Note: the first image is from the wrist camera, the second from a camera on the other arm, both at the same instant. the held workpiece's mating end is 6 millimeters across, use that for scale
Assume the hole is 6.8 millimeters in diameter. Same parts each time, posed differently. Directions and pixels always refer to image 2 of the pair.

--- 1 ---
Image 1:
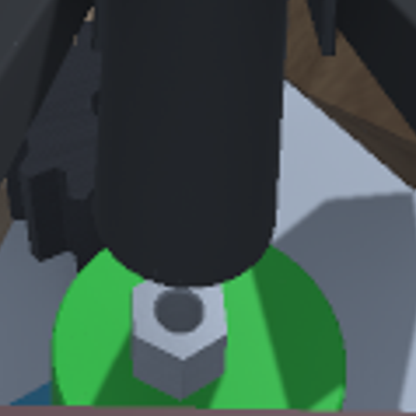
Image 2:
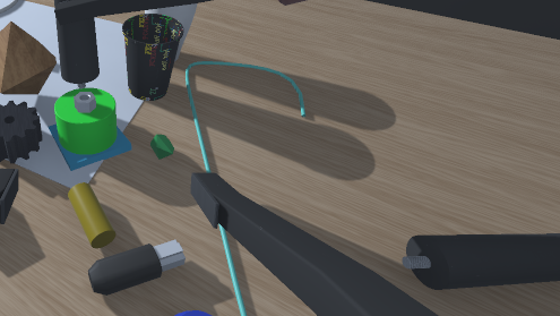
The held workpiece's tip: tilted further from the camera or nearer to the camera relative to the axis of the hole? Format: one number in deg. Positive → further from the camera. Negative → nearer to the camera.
-0.1
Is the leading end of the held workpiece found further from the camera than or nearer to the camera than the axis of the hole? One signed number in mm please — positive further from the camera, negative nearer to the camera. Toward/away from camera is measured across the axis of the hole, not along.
0
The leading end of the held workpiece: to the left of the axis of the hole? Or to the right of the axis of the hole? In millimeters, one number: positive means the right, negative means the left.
-1

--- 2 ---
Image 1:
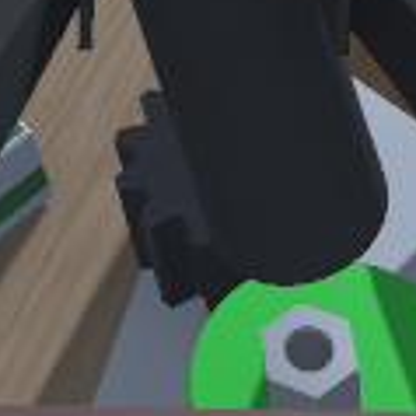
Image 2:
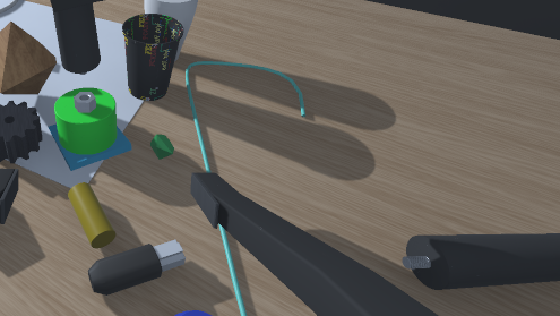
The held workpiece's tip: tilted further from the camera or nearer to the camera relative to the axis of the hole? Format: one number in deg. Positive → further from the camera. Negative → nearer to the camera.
10.2
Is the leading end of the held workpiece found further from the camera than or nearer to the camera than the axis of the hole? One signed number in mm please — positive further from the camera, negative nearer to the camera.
2
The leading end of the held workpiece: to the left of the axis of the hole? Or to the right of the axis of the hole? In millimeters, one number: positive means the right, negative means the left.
1

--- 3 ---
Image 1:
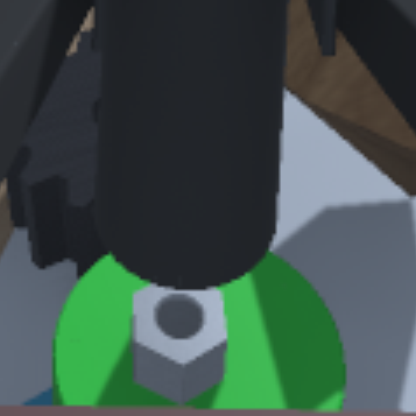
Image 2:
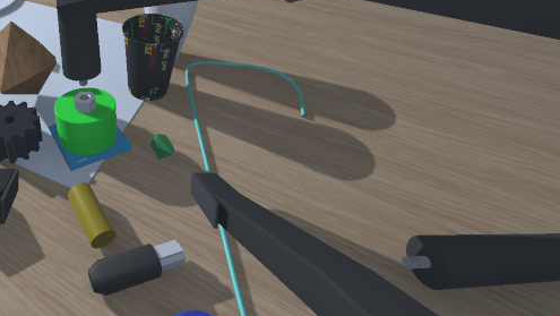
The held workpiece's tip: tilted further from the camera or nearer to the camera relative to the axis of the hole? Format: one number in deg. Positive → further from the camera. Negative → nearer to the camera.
0.0
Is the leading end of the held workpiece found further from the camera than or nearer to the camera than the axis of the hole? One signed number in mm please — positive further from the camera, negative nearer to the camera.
0
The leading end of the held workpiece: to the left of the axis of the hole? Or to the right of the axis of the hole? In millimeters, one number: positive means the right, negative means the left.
0

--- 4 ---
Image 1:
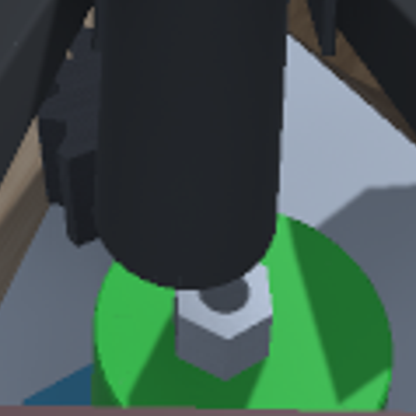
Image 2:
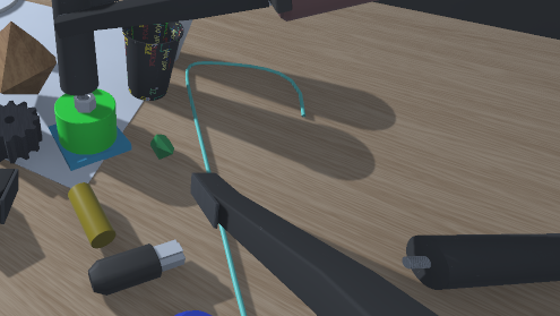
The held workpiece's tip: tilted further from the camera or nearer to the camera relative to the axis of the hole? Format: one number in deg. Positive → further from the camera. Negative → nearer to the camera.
0.0
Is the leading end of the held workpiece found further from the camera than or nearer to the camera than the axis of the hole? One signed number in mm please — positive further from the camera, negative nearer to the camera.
-6
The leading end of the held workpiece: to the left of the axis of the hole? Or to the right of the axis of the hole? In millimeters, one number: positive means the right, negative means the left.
-3

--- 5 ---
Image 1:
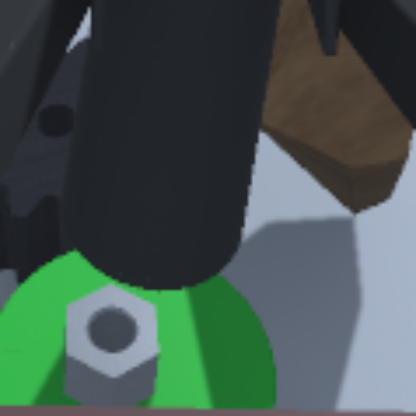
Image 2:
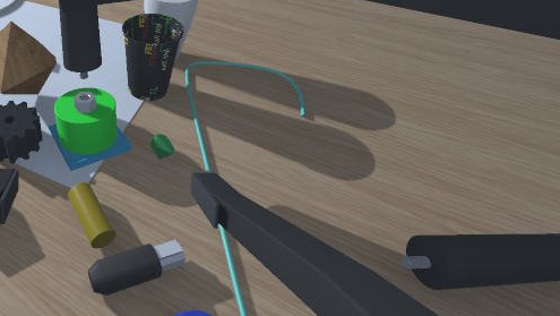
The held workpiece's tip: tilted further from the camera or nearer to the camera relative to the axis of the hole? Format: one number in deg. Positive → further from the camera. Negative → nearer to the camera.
-3.5
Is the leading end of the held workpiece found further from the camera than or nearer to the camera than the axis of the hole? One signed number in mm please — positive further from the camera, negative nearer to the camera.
4
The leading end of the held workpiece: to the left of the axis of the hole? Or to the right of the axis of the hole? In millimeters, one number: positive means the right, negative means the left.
1

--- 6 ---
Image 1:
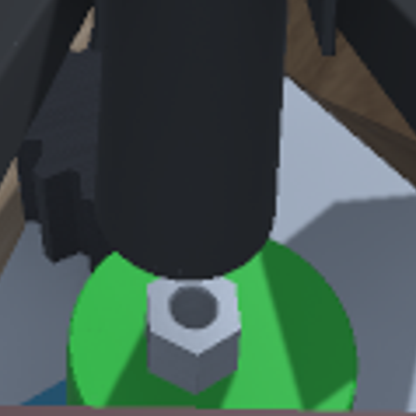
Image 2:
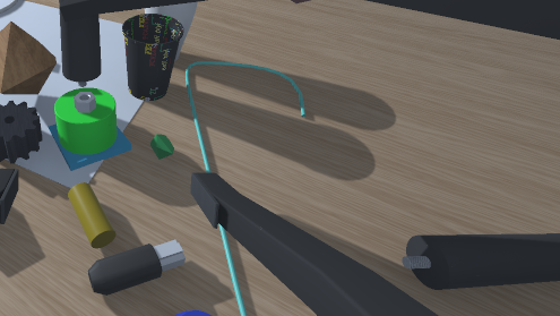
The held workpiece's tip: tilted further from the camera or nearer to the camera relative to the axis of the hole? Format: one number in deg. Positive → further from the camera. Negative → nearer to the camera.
0.5
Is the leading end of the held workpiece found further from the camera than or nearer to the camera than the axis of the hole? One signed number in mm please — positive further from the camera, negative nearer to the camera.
-2
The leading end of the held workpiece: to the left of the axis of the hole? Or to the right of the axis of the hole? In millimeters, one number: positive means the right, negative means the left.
-1
